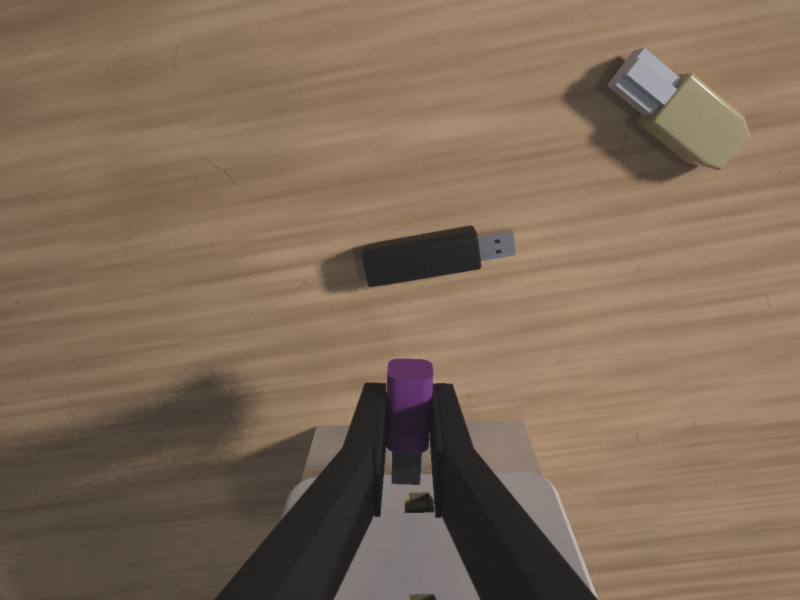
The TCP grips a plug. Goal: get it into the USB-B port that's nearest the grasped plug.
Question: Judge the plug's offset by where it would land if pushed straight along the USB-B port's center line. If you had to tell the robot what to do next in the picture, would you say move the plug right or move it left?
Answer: I'd say move it right.
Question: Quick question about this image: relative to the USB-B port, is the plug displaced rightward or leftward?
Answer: It's displaced leftward.
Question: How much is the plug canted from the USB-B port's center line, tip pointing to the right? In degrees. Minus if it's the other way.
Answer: -4
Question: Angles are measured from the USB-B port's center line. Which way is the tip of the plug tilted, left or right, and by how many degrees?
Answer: Left, 4 degrees
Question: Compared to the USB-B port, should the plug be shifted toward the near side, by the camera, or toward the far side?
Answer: Toward the near side, 1 mm.
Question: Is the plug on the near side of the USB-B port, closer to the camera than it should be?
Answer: No
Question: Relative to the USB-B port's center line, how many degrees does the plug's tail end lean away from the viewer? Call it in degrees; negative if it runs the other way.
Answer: -1
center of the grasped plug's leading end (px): x=405, y=475
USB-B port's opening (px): x=419, y=502
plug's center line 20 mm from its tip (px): x=408, y=417
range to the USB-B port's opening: 15.2 cm
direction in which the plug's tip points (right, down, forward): [-0.03, 0.92, 0.39]
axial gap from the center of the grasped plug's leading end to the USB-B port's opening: 10 mm
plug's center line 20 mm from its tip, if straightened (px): x=402, y=417
